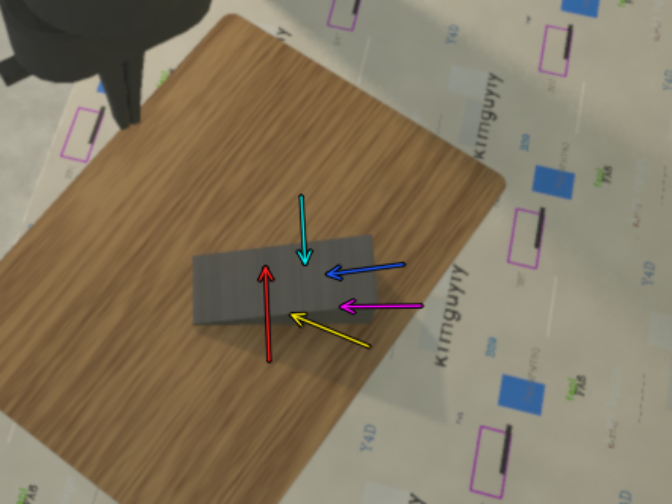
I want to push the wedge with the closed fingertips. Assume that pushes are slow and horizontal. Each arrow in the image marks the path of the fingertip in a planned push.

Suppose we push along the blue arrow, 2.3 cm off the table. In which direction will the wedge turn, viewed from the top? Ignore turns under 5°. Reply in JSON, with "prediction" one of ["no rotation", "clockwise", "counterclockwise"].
{"prediction": "no rotation"}

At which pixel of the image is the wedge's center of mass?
[305, 283]

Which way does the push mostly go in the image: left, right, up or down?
left

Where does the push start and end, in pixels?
From [403, 264] to [327, 274]
